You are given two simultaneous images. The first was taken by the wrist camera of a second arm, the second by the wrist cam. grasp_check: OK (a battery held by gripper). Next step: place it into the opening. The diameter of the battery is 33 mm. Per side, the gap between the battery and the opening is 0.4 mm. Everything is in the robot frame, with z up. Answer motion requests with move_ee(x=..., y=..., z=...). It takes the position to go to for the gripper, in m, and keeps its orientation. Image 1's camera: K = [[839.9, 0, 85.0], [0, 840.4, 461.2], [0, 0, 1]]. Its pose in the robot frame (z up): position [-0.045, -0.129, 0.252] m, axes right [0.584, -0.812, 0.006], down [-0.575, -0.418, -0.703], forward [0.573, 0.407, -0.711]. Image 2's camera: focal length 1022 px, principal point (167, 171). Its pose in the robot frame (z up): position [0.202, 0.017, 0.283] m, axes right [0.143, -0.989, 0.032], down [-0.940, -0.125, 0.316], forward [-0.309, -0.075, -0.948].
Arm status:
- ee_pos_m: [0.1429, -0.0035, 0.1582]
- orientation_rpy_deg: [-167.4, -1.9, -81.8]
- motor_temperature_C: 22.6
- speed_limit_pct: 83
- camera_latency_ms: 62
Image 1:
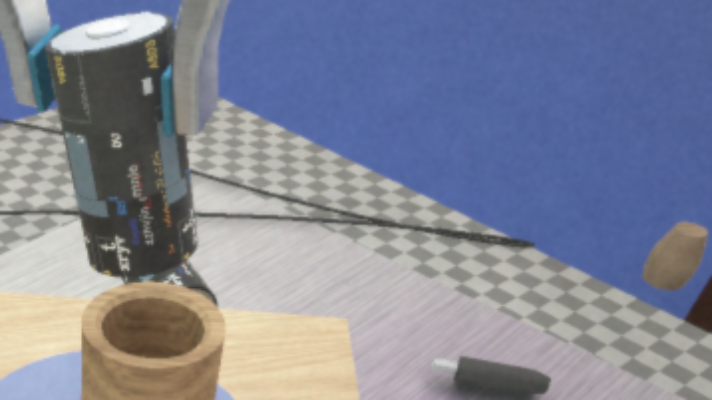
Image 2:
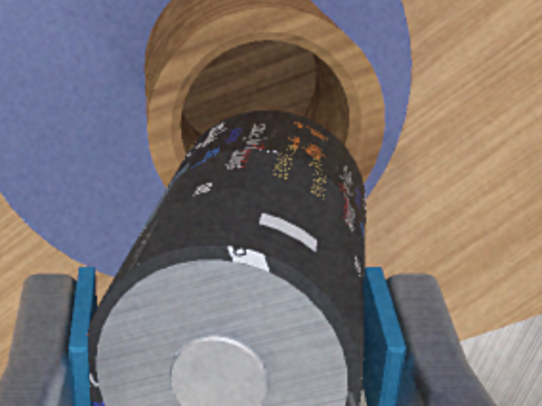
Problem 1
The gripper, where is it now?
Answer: [0.1429, -0.0035, 0.1582]
